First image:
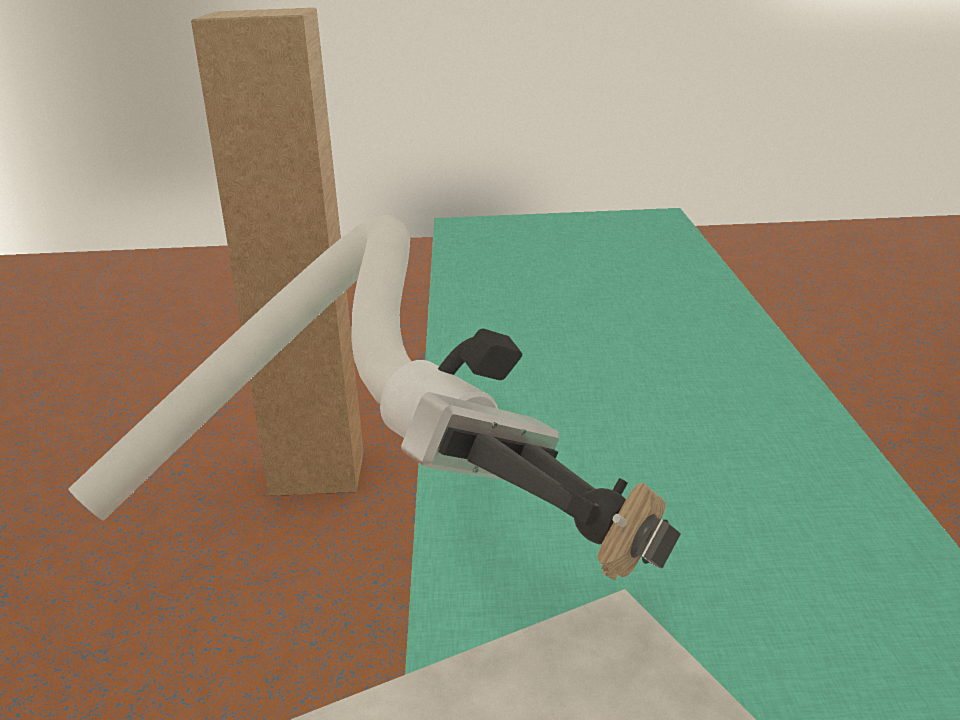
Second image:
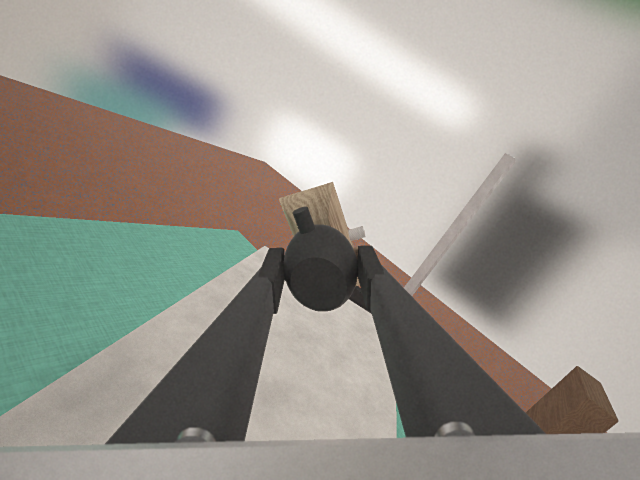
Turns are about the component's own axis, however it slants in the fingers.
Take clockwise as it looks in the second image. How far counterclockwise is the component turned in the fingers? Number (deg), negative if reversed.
17.2
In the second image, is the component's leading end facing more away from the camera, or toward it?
away
